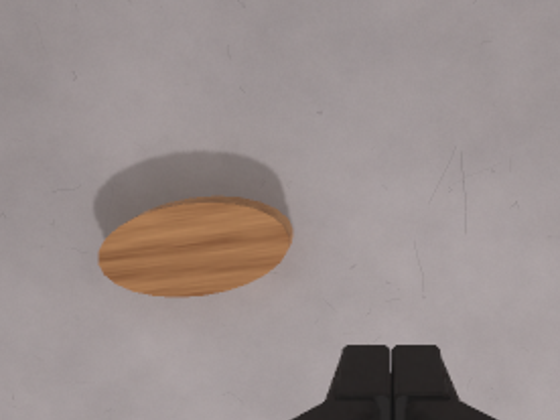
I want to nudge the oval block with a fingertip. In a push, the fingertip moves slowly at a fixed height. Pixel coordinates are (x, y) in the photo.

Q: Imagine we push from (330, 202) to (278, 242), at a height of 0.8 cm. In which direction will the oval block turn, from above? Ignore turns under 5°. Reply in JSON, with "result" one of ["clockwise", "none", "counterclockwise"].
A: {"result": "clockwise"}
